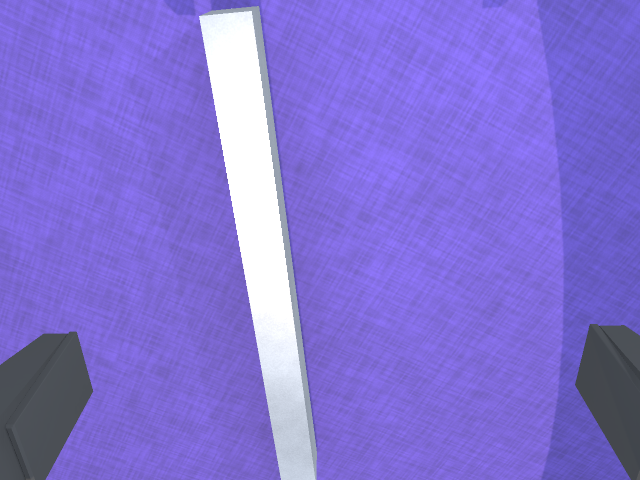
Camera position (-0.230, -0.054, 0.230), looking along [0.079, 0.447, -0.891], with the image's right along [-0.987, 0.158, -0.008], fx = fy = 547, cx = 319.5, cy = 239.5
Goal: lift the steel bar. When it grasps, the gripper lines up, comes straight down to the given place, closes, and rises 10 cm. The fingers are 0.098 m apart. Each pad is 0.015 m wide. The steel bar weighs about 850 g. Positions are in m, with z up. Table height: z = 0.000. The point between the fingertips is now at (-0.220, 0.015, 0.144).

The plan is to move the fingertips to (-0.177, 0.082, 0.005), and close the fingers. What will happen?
It's held firmly, and lifts cleanly.

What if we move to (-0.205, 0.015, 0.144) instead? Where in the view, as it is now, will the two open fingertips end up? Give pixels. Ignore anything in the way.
(16, 370) and (505, 363)

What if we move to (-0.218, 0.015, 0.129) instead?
(101, 318) and (540, 311)

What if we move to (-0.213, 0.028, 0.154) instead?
(55, 447) and (561, 442)
